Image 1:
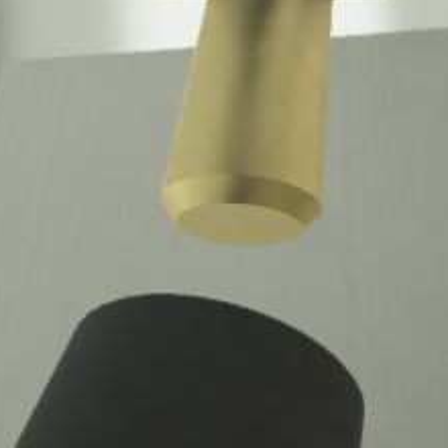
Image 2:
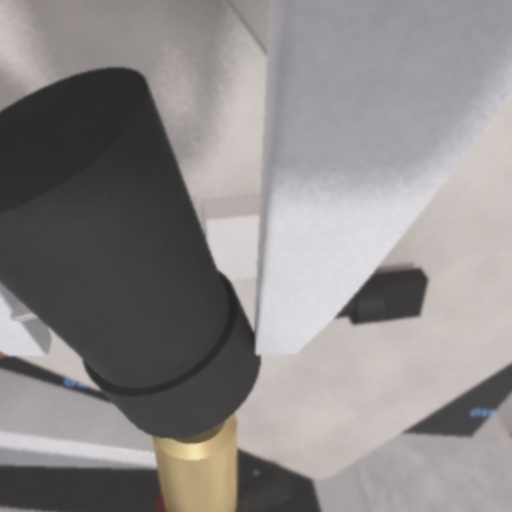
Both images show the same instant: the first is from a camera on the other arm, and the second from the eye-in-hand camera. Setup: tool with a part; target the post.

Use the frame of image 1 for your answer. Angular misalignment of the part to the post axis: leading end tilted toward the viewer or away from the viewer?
Away
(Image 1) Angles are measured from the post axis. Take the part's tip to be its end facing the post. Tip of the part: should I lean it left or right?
Left.
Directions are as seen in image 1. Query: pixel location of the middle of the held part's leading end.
[217, 380]
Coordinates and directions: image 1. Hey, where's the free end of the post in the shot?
[239, 226]
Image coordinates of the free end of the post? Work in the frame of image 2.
[192, 415]
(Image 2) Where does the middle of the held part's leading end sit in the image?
[188, 369]
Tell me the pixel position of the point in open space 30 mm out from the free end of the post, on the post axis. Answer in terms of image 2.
[181, 296]
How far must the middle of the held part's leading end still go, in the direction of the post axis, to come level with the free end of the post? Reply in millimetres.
13 mm
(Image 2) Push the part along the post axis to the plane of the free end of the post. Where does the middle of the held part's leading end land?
[192, 415]
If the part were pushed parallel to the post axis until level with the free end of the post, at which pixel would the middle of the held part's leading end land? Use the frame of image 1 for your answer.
[239, 226]
